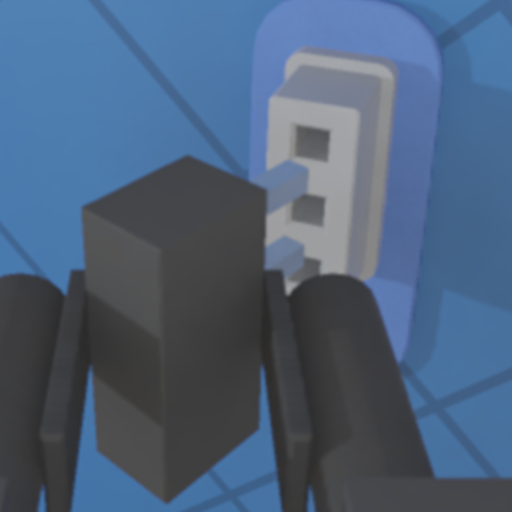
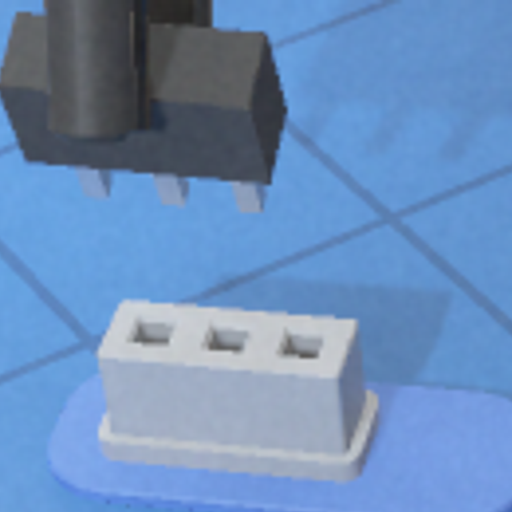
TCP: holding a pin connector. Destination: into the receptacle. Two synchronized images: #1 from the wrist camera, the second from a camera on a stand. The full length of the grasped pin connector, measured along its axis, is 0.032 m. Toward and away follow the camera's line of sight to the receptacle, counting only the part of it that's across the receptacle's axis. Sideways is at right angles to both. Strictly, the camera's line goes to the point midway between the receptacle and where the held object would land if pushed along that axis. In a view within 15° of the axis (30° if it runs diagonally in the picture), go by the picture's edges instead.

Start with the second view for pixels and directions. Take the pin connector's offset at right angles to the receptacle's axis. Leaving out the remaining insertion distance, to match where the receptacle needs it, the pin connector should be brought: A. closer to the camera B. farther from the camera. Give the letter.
A
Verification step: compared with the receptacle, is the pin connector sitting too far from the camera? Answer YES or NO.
YES
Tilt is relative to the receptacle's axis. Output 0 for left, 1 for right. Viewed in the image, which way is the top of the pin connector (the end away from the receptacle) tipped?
0
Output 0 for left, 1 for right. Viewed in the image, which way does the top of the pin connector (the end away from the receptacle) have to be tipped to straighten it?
1
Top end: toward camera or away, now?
toward
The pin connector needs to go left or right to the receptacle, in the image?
Right
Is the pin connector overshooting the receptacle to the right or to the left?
left
